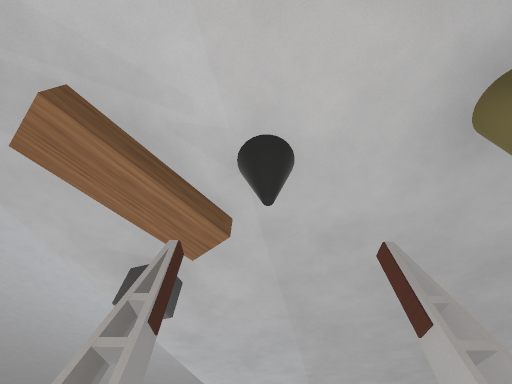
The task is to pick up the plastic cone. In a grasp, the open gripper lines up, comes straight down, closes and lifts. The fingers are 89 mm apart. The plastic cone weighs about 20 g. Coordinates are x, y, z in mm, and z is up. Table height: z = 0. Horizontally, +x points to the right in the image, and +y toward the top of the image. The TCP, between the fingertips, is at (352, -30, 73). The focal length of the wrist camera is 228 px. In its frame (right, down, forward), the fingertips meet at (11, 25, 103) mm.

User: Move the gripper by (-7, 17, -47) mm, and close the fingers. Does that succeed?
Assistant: No.

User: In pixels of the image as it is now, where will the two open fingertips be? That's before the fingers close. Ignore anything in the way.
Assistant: (185, 163) and (340, 164)
